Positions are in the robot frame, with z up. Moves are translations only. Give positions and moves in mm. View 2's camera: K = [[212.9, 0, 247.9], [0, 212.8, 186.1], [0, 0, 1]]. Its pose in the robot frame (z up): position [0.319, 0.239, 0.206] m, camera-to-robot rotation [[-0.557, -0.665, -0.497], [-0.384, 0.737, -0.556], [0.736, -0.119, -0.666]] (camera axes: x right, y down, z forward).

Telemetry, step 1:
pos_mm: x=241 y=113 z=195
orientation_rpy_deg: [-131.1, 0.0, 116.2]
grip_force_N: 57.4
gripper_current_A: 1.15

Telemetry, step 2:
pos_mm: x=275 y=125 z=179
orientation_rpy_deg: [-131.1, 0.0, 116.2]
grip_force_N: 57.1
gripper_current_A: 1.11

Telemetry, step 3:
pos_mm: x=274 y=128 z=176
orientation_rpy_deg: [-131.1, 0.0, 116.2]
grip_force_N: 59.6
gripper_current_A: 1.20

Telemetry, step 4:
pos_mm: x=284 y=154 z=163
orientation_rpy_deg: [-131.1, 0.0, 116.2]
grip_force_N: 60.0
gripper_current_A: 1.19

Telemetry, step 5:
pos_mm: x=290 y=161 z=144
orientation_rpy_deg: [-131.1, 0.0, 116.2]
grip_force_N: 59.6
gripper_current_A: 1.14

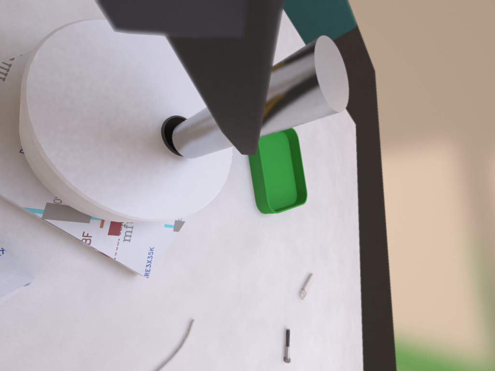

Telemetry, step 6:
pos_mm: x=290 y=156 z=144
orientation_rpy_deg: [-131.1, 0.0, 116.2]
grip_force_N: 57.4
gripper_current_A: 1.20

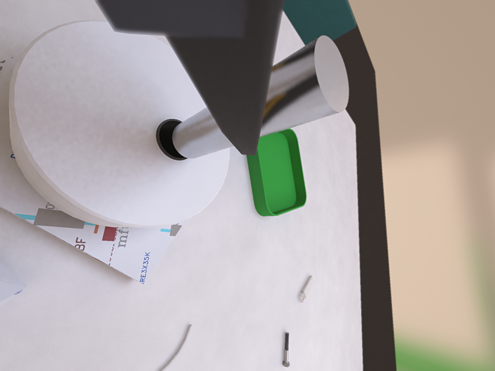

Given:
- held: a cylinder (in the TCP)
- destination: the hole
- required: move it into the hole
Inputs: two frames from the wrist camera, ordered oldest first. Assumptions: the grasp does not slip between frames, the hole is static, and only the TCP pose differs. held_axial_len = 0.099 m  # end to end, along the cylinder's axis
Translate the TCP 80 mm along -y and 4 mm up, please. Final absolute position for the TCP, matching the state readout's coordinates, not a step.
x=290 y=76 z=148
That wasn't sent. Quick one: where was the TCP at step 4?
x=284 y=154 z=163
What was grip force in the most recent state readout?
57.4 N
